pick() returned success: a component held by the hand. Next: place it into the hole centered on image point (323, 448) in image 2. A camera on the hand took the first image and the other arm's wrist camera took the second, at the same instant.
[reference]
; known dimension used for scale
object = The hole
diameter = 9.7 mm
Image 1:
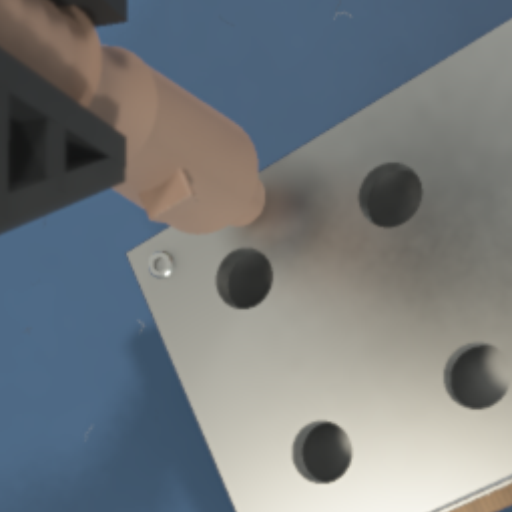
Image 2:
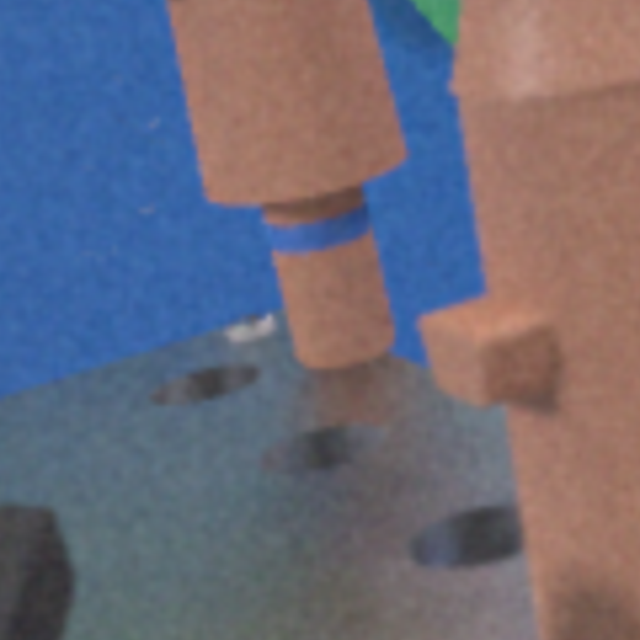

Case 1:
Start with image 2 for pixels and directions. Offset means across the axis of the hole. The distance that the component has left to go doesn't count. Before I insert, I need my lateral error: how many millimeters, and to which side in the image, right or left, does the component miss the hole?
3.7 mm, right
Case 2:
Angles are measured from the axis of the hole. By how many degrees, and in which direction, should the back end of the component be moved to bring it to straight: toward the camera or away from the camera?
3°, away from the camera
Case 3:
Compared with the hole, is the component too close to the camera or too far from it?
Too far
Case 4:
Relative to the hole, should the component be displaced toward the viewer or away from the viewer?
Toward the viewer
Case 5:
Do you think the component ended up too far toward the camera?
No
